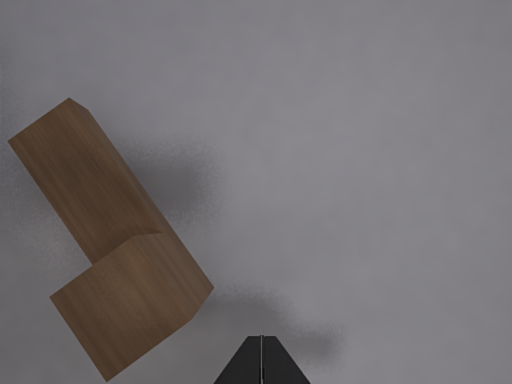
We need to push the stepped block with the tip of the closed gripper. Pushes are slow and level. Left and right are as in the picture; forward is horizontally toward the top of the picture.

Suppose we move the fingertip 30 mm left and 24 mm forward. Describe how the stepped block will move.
It slides along with almost no turn.
